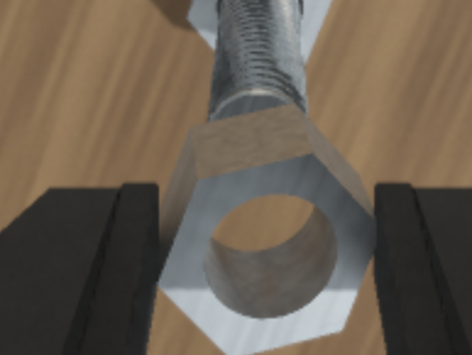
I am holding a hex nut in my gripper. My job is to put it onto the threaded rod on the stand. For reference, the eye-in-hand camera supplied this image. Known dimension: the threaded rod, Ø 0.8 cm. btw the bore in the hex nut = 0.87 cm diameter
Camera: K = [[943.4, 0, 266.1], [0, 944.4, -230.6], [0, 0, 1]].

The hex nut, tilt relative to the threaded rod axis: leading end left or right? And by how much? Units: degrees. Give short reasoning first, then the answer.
Leading end at [256, 195]
10 mm back along its center line: [279, 291]
If it were straight, that would be at [255, 292]
The difference has a component of 25.0 px right
At about 16.53 px/mm, that's 25.0 / 16.53 = 1.5 mm
Its back end leans asin(1.5 / 10) = 9° that way, so its leading end points left
Final answer: left, 9°
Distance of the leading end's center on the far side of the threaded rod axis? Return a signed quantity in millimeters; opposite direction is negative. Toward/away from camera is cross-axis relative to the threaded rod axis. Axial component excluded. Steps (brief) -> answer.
Leading end at [256, 195], threaded rod at [257, 139]
Gap along the axis ≈ 3.3 mm
Pushed straight on, it lands at [257, 168]
Its miss has a component of 29.2 px farther from the camera
Scale that way ≈ 12.55 px/mm
Offset = 29.2 / 12.55 = 2.3 mm
Final answer: 2.3
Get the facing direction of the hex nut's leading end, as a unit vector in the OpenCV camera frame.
[-0.15, -0.14, 0.98]
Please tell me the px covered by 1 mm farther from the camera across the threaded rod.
12.6
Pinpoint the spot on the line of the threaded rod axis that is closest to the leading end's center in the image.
[257, 164]
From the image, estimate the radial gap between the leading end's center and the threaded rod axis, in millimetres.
2.3 mm
